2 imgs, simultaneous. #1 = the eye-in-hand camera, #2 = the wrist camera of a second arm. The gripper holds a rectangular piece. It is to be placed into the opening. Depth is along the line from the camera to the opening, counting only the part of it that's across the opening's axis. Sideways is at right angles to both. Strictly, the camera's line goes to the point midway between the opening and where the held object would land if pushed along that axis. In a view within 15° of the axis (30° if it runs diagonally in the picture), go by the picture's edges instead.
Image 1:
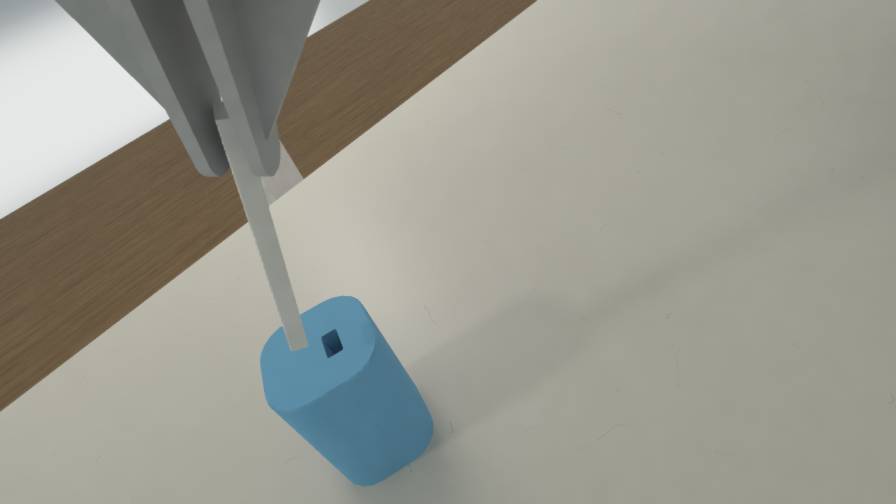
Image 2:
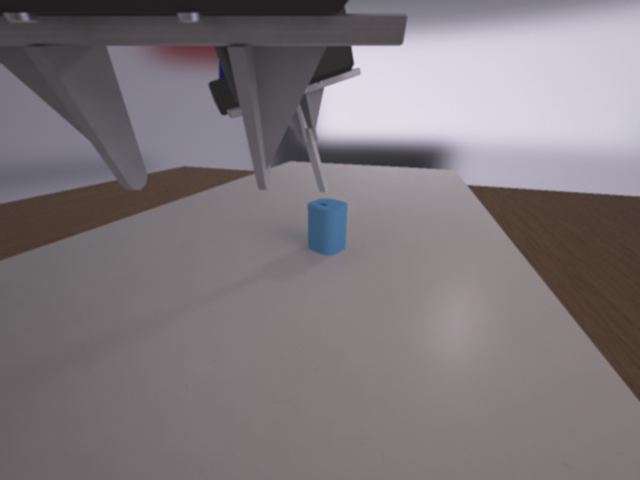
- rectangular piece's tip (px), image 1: (296, 337)
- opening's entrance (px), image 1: (331, 343)
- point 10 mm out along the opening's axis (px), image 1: (316, 323)
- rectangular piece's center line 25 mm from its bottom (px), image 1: (276, 271)
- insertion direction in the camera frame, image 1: [0.30, 0.71, 0.63]
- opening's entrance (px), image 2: (323, 204)
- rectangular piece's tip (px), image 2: (323, 191)
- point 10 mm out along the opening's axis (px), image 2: (323, 195)
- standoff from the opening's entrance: 12.6 mm
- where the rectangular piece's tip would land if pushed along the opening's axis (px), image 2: (323, 202)
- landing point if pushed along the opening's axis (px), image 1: (317, 361)

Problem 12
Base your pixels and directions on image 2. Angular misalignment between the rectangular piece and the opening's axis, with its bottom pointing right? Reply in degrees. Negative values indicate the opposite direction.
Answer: 15

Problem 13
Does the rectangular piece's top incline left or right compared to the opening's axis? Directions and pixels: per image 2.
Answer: left

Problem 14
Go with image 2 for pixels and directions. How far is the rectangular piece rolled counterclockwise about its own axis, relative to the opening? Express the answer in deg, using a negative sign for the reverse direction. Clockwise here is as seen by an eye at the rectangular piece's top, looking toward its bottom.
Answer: -1

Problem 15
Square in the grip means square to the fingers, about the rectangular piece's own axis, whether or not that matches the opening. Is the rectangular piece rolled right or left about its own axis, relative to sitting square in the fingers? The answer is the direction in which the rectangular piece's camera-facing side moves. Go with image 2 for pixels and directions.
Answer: right

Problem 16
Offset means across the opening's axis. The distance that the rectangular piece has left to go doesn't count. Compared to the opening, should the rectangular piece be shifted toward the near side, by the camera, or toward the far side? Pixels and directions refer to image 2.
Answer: Toward the near side, 7.1 mm.

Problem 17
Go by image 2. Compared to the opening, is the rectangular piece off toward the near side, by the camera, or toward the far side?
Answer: Toward the far side, 7.1 mm.

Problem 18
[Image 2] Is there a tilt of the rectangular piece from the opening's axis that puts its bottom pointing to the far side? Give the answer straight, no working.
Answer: yes

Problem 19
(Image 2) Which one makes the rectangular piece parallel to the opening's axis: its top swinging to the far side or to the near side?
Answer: far side
